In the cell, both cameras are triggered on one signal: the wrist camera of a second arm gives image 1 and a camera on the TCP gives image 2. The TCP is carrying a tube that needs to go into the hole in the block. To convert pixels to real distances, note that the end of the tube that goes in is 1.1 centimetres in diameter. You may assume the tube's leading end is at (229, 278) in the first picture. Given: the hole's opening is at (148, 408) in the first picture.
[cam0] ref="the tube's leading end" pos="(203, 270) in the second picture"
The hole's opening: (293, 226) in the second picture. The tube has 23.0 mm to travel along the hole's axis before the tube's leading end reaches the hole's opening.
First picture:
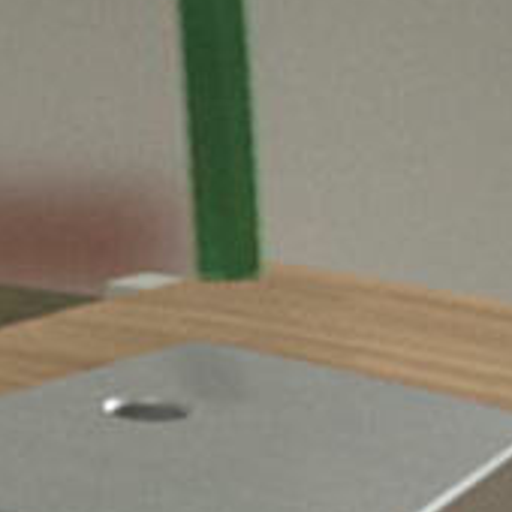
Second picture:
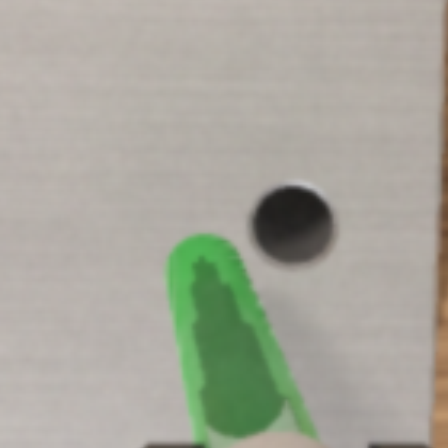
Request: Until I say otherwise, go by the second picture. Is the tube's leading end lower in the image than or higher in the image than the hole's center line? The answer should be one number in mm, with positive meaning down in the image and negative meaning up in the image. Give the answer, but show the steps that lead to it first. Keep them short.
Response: Tip at (203, 270), hole at (293, 226)
Gap along the axis ≈ 23.0 mm
Pushed straight in, it lands at (213, 233)
Its miss has a component of 7.6 px down in the image
Scale that way ≈ 6.3 px/mm
Offset = 7.6 / 6.3 = 1.2 mm
Answer: 1.2
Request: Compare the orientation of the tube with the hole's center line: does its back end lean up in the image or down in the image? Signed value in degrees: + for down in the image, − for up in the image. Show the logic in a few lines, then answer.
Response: Tip at (203, 270)
50 mm back along its center line: (241, 394)
If it were straight, that would be at (172, 394)
The difference has a component of 2.0 px down in the image
At about 9.56 px/mm, that's 2.0 / 9.56 = 0.2 mm
Its back end leans asin(0.2 / 50) = 0° that way
Answer: 0
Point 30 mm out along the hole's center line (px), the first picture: (157, 224)
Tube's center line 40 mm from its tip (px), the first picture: (212, 17)
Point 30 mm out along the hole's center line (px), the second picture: (294, 274)
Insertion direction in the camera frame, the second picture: [0.00, -0.13, 0.99]
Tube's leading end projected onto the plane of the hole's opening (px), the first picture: (219, 422)
